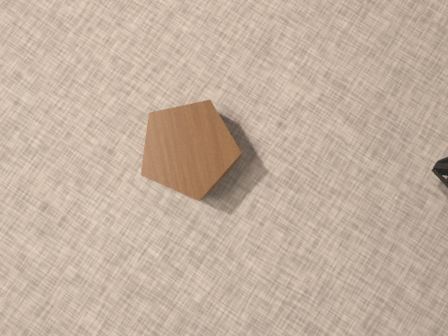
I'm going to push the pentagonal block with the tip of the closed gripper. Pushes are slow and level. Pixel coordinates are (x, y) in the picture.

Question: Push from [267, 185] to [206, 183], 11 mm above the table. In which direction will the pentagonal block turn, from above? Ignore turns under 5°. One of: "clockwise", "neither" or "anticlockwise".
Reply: clockwise
